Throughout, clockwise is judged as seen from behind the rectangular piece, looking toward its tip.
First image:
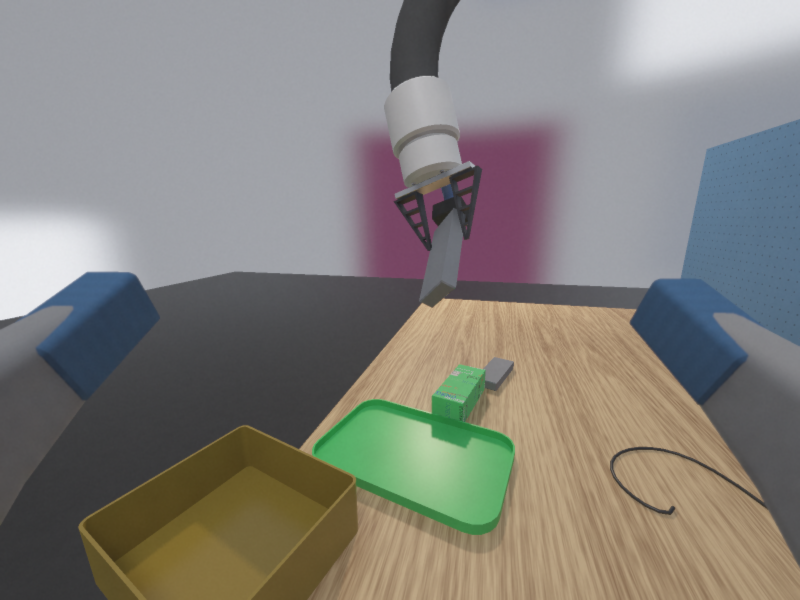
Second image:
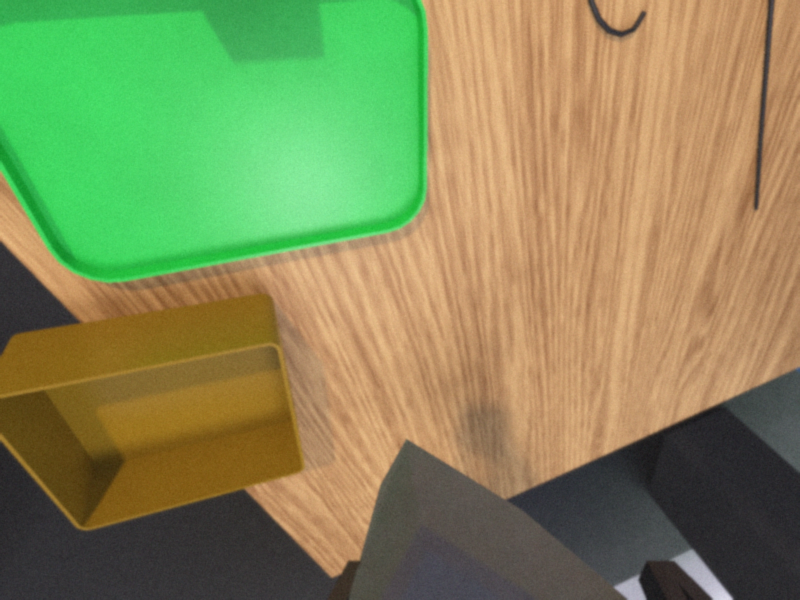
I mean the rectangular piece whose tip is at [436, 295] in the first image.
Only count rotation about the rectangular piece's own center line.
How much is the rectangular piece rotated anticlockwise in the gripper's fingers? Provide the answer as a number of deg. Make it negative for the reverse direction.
-31

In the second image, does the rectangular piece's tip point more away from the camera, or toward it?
away
